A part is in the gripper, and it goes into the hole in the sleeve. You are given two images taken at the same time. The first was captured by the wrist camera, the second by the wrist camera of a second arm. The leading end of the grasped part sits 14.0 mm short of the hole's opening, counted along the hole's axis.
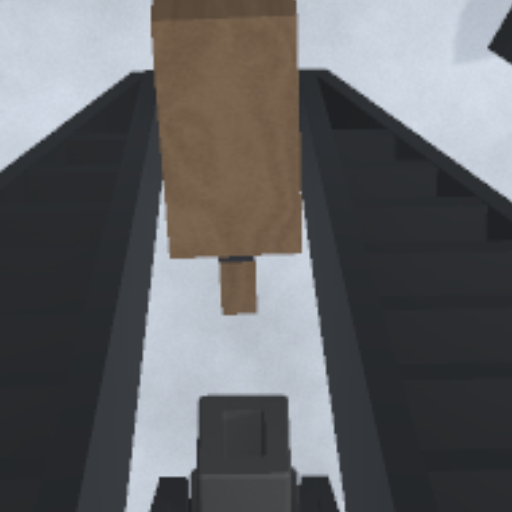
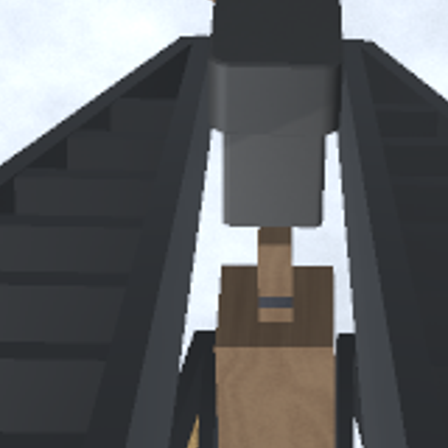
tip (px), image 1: [239, 297]
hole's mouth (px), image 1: [243, 433]
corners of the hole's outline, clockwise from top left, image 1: [222, 410], [264, 409], [265, 456], [221, 457]
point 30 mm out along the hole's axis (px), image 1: [241, 249]
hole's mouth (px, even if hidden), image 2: [273, 191]
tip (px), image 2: [275, 228]
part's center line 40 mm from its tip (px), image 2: [278, 441]
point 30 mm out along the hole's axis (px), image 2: [268, 371]
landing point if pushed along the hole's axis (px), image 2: [277, 142]
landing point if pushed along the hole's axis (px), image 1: [240, 377]

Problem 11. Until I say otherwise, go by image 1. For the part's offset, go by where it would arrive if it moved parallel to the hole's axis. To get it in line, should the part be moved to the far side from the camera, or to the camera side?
To the camera side, 10.4 mm.

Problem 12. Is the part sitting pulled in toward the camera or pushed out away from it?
Pushed out away from the camera, 10.4 mm.

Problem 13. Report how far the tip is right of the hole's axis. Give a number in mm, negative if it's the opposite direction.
-0.4

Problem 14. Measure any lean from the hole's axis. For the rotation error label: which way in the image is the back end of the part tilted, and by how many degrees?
Left, 2°

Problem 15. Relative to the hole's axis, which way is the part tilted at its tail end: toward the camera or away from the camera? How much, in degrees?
0 degrees
